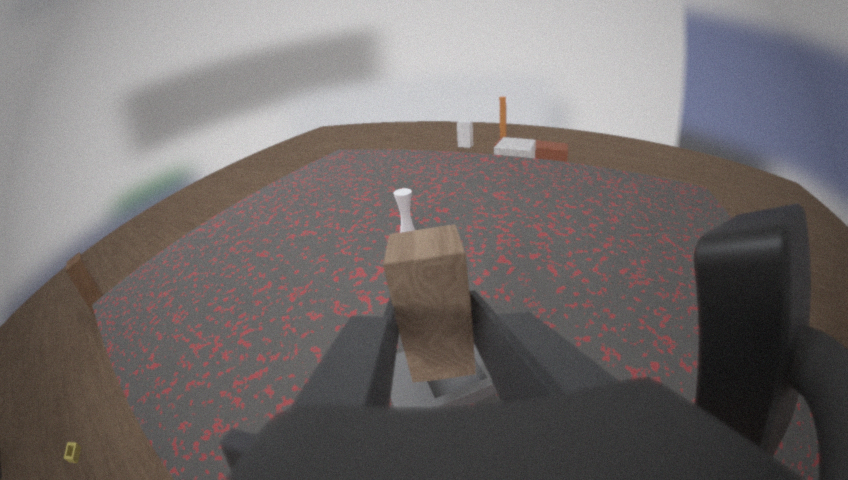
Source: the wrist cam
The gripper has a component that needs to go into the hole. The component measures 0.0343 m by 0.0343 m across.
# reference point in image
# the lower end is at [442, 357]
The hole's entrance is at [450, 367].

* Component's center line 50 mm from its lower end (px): [430, 286]
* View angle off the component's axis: 45.4°
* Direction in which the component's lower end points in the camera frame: [0.15, 0.91, 0.38]
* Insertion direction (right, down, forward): [0.08, 0.85, 0.52]
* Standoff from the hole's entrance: 19.9 mm
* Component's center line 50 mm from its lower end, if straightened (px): [437, 295]
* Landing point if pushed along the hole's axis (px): [443, 375]

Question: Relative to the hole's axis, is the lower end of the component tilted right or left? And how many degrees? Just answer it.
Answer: Right, 3.7°

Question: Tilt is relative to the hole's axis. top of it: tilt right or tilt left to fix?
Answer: right

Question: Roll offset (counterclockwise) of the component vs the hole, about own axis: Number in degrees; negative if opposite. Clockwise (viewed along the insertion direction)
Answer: -17.7

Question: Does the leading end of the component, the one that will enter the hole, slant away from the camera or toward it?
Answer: toward

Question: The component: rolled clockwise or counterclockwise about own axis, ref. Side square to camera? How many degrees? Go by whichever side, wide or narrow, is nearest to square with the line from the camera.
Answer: Clockwise, 2.3°

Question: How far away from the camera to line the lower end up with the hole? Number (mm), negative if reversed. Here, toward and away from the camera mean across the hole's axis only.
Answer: 6.2

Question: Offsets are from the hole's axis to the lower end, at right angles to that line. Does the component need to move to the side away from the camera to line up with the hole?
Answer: Yes
